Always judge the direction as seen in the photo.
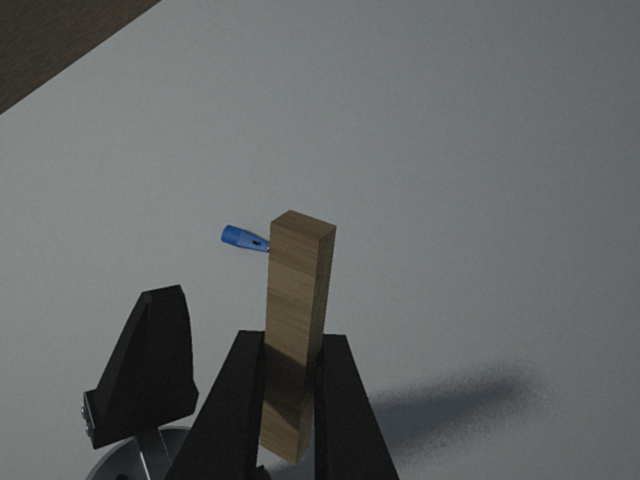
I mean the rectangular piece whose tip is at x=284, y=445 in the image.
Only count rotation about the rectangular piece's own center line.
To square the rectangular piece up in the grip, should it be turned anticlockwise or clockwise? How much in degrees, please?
anticlockwise, 30°

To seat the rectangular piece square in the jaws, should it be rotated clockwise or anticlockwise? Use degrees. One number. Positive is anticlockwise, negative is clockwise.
30
